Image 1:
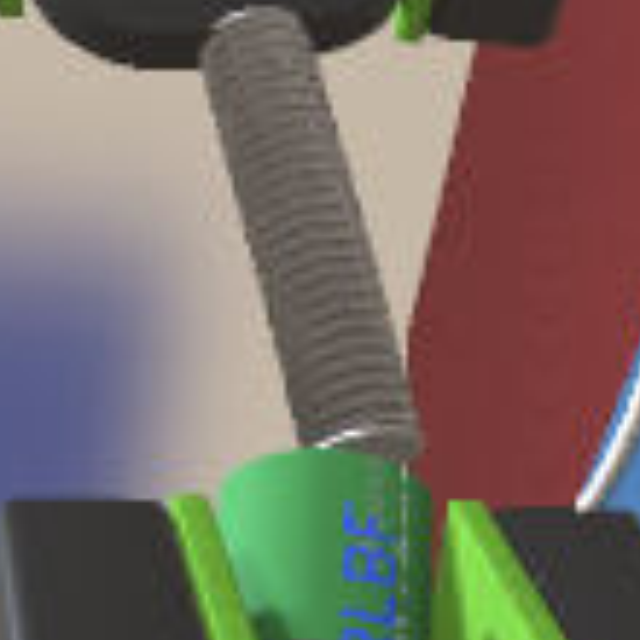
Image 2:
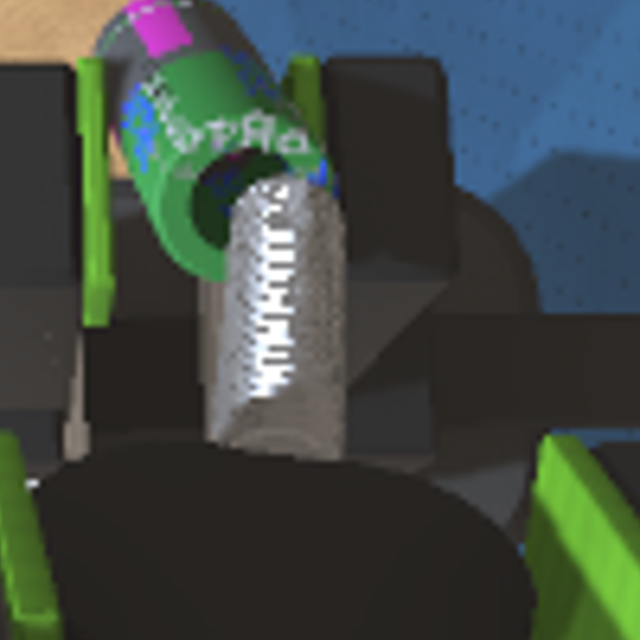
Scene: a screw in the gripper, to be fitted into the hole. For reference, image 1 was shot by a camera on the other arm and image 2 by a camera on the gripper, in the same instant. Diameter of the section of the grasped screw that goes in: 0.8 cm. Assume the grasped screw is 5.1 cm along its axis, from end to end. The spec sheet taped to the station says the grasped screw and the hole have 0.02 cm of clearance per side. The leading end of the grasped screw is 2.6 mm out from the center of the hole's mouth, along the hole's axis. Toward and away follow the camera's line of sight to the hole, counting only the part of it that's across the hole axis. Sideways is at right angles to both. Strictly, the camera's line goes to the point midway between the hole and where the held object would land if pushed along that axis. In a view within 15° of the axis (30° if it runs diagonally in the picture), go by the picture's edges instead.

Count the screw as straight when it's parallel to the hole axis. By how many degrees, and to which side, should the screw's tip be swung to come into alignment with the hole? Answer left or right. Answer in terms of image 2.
14.6 degrees, left

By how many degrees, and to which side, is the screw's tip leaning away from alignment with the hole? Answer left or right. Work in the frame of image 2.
14.6 degrees, right

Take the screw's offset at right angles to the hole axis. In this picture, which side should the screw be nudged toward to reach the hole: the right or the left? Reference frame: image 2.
It should be nudged toward the left.

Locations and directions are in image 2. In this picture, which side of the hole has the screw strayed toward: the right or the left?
It has strayed toward the right.

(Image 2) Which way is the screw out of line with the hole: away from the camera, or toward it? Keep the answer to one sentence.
It is out of line away from the camera.

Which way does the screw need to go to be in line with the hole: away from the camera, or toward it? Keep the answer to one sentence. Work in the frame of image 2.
It needs to go toward the camera.
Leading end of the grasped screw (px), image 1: [365, 458]
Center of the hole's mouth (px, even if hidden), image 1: [326, 495]
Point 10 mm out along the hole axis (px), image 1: [329, 354]
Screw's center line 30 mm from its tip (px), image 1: [257, 59]
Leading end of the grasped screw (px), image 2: [287, 223]
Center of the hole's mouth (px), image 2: [247, 202]
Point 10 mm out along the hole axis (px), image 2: [282, 266]
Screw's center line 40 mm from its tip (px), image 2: [271, 578]
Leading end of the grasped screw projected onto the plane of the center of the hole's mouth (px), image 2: [278, 208]
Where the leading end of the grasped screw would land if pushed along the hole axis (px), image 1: [364, 496]
